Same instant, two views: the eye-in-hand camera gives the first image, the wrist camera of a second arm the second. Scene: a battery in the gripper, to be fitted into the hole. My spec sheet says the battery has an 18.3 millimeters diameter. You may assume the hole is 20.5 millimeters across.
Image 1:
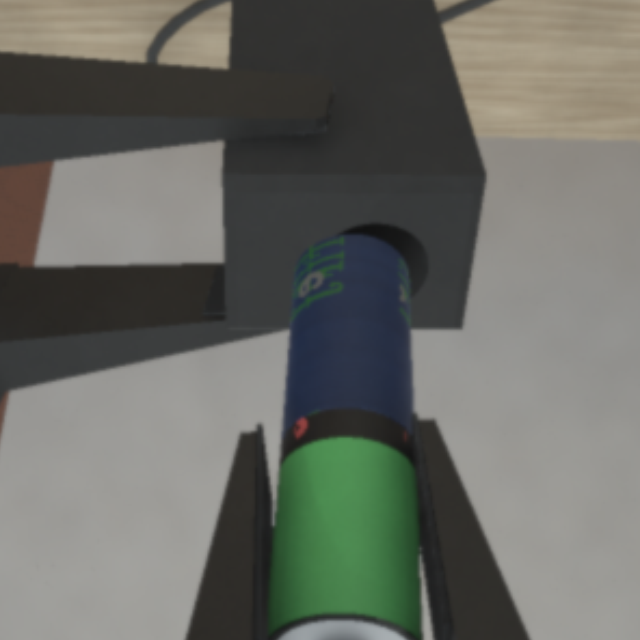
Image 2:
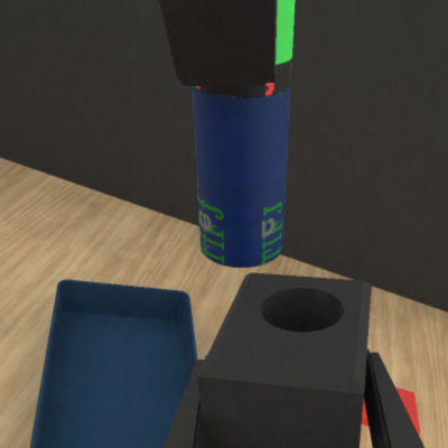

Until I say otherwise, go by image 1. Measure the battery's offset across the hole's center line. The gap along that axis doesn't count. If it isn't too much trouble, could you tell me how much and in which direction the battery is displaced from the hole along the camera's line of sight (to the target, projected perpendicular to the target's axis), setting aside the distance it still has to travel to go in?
13.6 mm toward the camera
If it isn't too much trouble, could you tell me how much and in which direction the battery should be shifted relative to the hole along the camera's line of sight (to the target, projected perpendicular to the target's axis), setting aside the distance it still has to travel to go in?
13.6 mm away from the camera
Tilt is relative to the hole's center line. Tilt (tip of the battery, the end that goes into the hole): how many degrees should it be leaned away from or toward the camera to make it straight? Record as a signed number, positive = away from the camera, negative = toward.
3.2°
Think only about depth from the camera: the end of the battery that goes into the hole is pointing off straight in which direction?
Toward the camera
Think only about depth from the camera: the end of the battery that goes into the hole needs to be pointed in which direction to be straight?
Away from the camera
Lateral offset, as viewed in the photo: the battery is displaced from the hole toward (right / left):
Left
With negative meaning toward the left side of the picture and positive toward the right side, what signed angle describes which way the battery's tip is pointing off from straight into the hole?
+4.8°
